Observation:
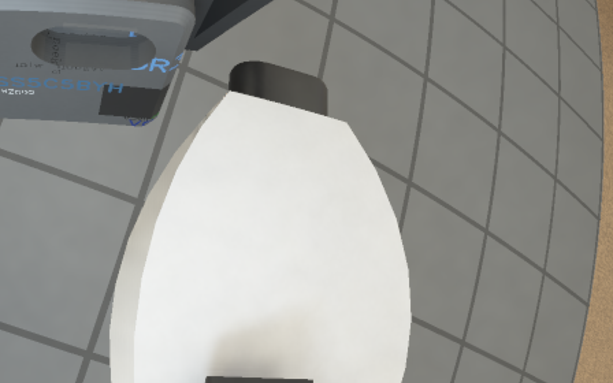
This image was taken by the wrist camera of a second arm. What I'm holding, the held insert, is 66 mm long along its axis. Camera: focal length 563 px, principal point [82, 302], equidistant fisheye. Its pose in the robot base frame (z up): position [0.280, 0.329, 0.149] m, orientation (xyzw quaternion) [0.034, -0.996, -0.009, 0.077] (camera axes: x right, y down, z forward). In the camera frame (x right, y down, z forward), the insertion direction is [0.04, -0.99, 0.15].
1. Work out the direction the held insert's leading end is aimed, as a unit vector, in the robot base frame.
[-0.07, -1.00, -0.03]
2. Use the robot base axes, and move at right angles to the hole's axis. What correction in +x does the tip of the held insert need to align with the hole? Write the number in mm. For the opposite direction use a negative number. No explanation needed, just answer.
27.1
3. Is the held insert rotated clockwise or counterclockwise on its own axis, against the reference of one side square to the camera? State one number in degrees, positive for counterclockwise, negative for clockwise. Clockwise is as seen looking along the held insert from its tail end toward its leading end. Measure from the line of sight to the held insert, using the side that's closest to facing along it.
-25
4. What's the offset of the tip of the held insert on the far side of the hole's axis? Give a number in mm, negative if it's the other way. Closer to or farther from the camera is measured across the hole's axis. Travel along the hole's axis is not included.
7.3
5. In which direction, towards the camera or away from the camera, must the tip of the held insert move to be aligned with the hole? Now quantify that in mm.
7.3 mm towards
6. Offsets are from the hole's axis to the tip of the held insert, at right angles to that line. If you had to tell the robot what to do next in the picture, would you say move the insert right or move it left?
I'd say move it left.
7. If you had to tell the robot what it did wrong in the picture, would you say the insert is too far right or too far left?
I'd say it's too far right.
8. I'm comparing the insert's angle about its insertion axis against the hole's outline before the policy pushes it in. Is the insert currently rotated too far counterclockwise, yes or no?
No.
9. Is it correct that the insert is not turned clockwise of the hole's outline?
No
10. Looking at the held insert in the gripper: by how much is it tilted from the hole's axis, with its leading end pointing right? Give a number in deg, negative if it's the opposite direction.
6
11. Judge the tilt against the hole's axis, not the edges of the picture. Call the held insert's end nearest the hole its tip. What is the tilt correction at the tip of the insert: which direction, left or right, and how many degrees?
Left, 6°
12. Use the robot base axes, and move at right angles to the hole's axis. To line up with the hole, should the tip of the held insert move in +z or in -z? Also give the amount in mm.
2.3 mm -z
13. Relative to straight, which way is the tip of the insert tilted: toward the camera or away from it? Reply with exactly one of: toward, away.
toward
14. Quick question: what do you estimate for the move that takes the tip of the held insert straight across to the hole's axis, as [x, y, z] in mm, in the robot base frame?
[27.1, 0.4, -2.3]
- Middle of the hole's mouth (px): [93, 49]
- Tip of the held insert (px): [279, 78]
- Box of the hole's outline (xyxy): [31, 26, 155, 69]
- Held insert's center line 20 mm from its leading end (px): [272, 210]
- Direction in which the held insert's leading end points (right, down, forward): [0.13, -0.99, 0.03]
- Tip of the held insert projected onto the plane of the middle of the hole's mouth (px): [278, 73]
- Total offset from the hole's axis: 27.2 mm
